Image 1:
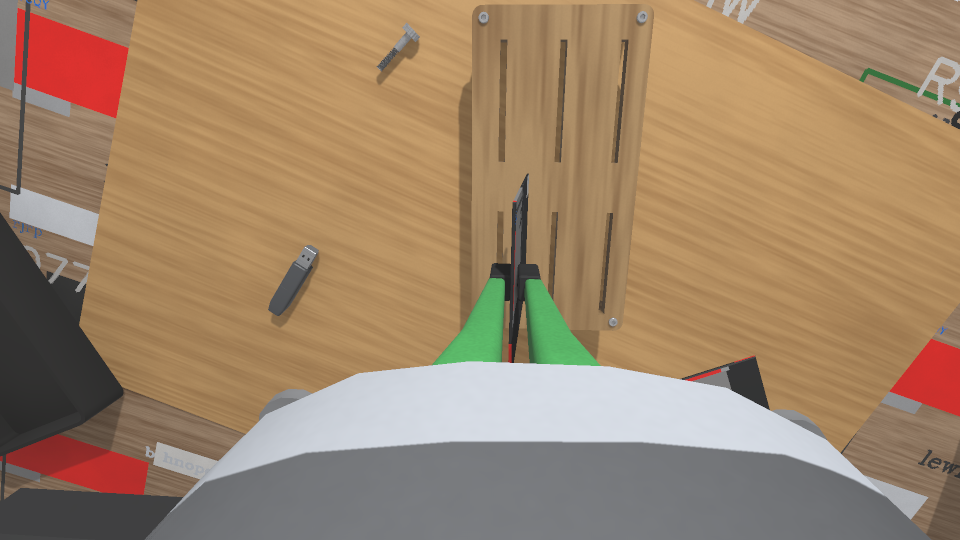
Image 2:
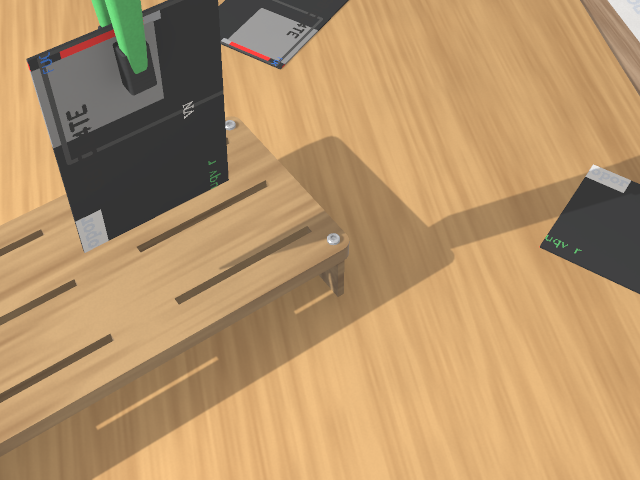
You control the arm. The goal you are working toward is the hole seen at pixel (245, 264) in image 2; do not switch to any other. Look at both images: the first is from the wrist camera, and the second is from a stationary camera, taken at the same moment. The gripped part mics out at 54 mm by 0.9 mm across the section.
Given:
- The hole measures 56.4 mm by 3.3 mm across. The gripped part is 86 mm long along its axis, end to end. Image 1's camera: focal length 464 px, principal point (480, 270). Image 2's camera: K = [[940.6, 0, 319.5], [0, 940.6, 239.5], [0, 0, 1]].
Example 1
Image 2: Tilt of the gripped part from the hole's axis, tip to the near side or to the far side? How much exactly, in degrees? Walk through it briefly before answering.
Tip at (158, 215)
50 mm back along its center line: (141, 113)
If it were straight, that would be at (132, 103)
The difference has a component of 10.4 px to the near side
At about 2.38 px/mm, that's 10.4 / 2.38 = 4.4 mm
Its rear end leans asin(4.4 / 50) = 5° that way, so its tip points to the far side
Final answer: 5° to the far side
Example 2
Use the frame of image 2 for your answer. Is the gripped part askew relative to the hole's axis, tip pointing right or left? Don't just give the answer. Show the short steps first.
Tip at (158, 215)
50 mm back along its center line: (141, 113)
If it were straight, that would be at (132, 103)
The difference has a component of 7.5 px right
At about 3.52 px/mm, that's 7.5 / 3.52 = 2.1 mm
Its rear end leans asin(2.1 / 50) = 2° that way, so its tip points left
Final answer: Left
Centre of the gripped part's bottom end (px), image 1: (525, 233)
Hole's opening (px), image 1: (499, 263)
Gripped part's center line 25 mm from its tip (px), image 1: (523, 246)
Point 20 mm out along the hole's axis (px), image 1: (499, 274)
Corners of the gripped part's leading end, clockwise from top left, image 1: (526, 176), (529, 176), (525, 286), (523, 286)
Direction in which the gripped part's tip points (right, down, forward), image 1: [0.14, -0.29, 0.95]
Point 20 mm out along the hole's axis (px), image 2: (240, 229)
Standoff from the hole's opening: 32.4 mm
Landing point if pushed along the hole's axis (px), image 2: (172, 273)
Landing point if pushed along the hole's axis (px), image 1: (522, 220)
